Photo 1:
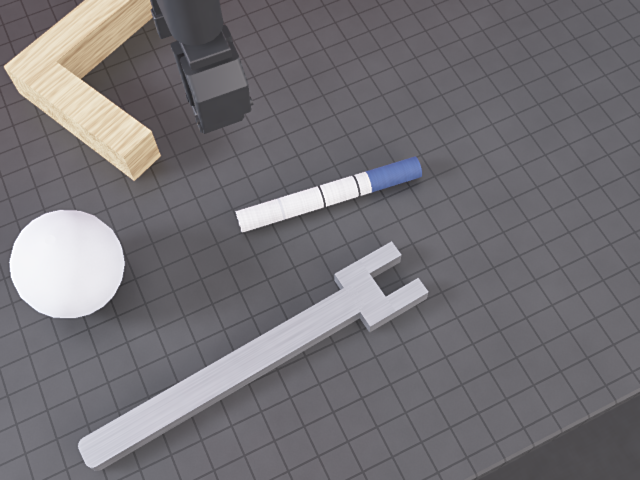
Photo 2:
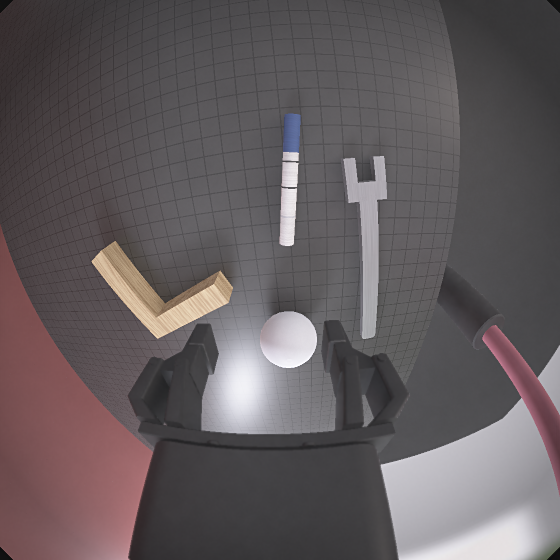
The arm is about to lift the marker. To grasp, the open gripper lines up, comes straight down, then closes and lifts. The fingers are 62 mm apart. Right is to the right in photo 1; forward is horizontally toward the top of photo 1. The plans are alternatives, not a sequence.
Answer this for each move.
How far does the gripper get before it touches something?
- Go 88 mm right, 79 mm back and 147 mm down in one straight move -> All the way
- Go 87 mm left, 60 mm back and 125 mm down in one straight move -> About 142 mm
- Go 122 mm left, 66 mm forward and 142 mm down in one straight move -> About 179 mm
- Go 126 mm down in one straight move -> All the way
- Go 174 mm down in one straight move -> About 162 mm
